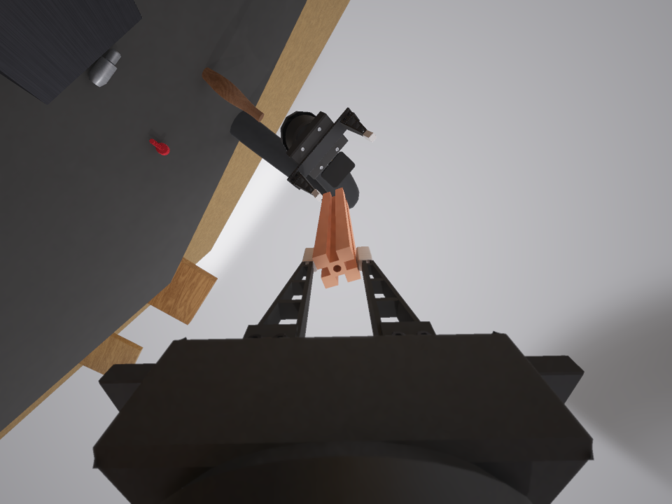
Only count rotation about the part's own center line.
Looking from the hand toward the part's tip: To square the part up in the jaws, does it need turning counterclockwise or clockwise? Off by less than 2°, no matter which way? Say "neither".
clockwise

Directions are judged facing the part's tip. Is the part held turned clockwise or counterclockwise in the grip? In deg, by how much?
17° clockwise

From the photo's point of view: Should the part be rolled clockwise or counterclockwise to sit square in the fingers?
clockwise
